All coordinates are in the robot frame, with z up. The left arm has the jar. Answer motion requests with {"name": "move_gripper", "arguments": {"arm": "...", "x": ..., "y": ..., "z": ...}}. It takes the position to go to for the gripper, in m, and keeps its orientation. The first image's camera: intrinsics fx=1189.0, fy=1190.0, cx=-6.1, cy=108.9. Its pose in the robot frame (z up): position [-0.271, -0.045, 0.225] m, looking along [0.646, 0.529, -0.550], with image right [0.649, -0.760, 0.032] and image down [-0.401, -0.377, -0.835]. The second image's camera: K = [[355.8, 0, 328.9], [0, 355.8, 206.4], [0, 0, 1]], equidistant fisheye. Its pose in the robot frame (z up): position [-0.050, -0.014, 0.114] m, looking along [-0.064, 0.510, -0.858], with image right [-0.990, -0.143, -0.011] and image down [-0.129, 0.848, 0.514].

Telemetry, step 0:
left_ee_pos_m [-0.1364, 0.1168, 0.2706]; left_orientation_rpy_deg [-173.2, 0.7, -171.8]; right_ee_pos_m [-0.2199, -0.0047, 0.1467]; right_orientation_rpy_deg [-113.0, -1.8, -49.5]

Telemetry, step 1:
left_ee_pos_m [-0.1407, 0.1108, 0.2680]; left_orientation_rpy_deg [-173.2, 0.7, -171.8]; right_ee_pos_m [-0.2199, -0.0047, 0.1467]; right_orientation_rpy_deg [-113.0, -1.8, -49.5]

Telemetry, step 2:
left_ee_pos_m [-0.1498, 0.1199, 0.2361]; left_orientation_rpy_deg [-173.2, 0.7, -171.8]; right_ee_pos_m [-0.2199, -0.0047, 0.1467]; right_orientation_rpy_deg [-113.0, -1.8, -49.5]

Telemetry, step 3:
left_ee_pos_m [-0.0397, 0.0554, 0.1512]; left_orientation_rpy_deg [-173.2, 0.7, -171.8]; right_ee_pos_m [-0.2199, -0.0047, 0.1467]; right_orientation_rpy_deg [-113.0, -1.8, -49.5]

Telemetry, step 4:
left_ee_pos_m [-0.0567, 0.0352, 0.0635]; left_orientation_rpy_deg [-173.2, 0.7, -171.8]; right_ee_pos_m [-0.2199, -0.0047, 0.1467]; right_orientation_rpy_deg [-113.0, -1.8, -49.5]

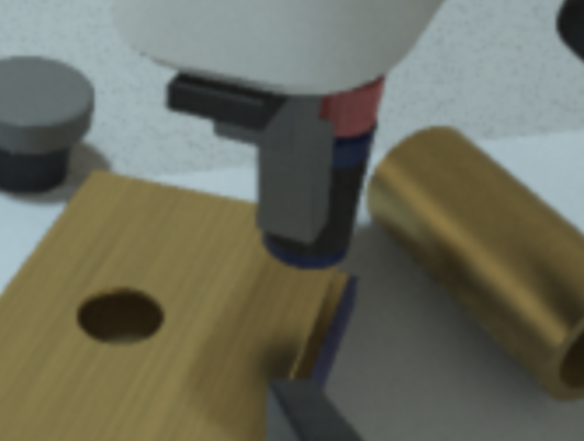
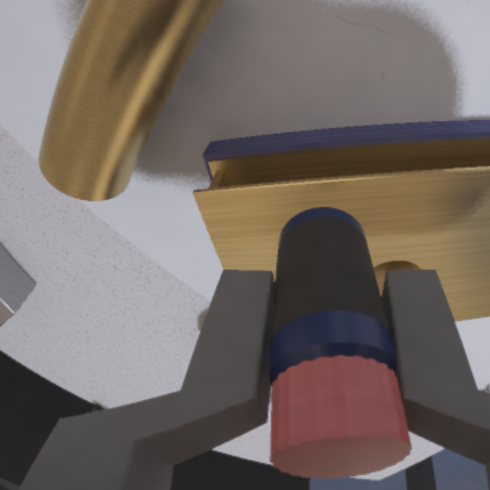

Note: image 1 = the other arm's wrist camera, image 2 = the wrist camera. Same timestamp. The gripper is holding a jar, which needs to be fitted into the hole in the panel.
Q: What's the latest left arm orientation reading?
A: [-173.2, 0.7, -171.8]
